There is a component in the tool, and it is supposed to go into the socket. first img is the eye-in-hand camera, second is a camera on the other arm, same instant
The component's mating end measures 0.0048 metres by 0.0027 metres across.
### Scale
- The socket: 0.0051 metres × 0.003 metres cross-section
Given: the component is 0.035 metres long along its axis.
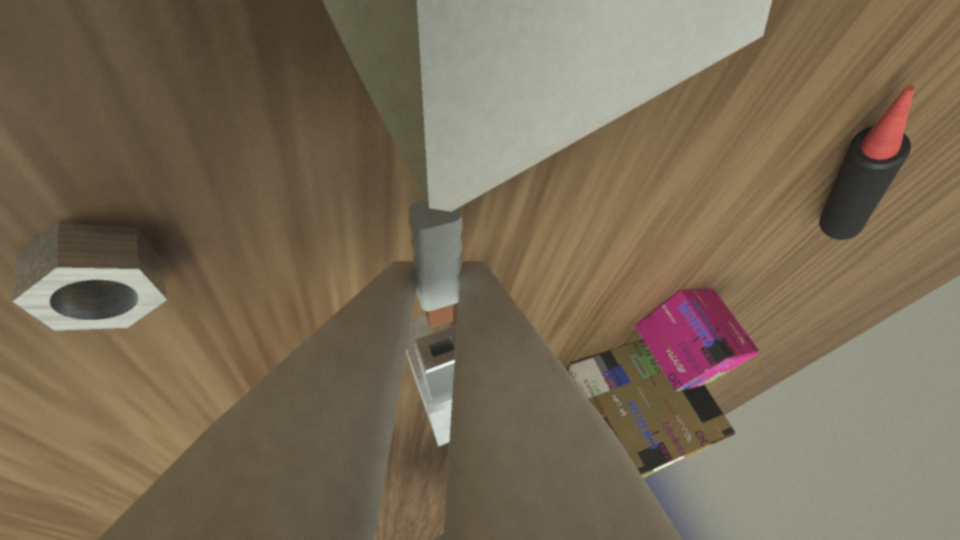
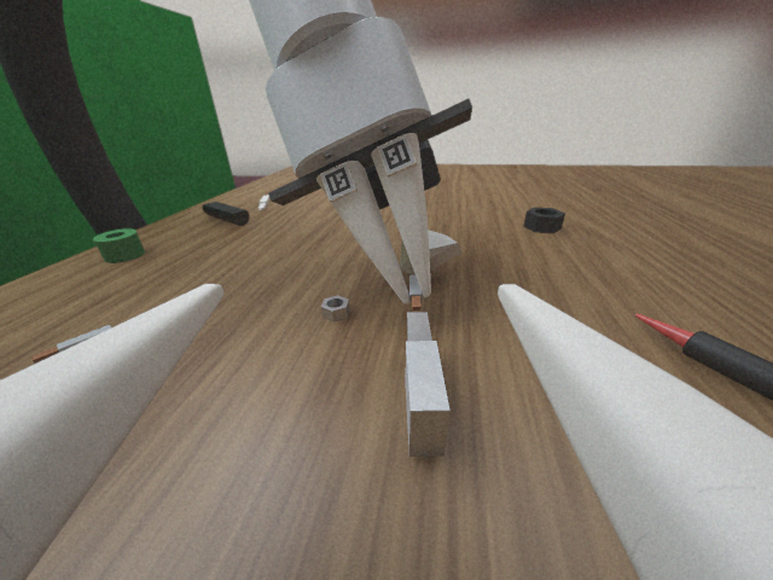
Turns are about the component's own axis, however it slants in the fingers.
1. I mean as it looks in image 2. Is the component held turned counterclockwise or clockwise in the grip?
Clockwise
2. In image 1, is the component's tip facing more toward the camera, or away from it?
Away
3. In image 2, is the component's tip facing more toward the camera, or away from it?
Toward
